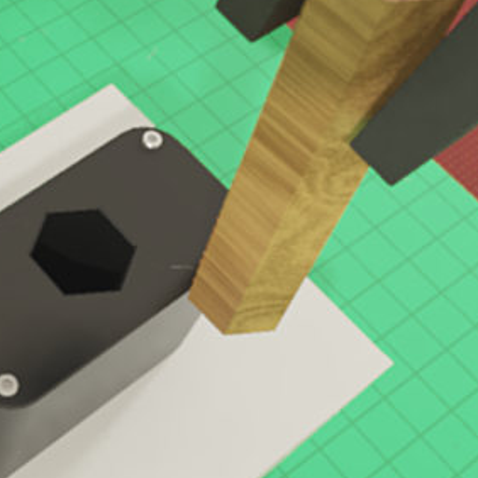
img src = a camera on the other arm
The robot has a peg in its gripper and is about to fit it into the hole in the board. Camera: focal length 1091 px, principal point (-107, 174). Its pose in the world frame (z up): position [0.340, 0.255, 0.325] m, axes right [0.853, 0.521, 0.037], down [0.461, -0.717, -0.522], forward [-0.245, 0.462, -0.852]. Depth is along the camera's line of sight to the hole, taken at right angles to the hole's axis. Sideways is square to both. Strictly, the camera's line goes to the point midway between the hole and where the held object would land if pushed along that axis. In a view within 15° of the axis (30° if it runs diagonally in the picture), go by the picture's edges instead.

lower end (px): (237, 293)
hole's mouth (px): (82, 249)
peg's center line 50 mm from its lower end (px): (311, 141)
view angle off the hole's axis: 30 degrees
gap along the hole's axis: 0.9 mm
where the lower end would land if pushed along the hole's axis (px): (236, 296)
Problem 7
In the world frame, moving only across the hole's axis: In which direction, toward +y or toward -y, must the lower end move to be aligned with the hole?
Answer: -y
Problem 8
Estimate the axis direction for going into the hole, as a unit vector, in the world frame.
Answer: [0.00, 0.00, -1.00]
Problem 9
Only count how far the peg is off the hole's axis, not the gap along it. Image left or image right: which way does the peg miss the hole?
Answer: Image right
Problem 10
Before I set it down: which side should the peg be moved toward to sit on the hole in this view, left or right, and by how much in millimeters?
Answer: Left, 29.7 millimeters
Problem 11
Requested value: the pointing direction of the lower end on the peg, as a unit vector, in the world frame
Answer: [0.09, -0.01, -1.00]
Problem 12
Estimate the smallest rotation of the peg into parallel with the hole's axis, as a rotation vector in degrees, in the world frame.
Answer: [0, 5, 0]
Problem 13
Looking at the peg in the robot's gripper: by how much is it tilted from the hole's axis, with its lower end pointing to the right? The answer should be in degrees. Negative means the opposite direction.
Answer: 5
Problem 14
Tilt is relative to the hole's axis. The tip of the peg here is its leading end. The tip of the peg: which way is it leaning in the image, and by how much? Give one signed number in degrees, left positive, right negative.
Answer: -5°
